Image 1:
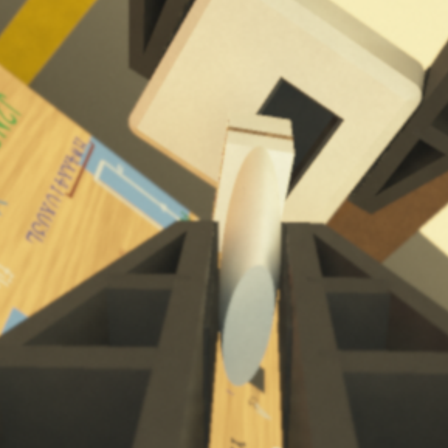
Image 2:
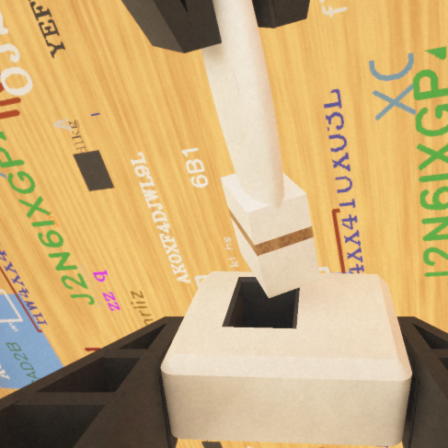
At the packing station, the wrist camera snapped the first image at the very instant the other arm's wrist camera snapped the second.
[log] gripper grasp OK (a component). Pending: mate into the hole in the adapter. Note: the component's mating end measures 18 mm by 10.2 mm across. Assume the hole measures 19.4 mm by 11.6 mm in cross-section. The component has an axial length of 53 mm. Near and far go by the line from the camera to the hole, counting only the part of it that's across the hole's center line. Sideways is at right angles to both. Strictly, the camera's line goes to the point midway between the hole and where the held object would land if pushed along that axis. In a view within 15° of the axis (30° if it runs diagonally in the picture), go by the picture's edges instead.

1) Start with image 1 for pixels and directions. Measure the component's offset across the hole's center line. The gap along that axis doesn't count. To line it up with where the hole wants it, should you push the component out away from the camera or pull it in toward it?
Pull in
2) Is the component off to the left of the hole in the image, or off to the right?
It's off to the left.
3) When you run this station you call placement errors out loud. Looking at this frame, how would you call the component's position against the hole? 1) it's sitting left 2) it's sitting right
1
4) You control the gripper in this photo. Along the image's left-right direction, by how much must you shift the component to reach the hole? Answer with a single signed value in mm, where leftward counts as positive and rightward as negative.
-3 mm
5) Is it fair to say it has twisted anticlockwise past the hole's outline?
Yes
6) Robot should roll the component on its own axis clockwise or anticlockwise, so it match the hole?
clockwise
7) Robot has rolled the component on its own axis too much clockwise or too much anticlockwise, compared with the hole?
anticlockwise
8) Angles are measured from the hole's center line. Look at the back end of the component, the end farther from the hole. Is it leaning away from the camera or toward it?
Toward it
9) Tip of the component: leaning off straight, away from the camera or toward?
Away
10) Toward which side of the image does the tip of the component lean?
Left
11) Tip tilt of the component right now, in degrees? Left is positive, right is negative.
+10.1°
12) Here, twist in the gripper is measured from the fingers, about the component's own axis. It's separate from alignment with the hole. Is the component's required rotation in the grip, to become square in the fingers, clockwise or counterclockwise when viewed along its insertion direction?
Counterclockwise
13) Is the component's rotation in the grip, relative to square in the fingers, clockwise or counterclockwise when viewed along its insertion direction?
Clockwise
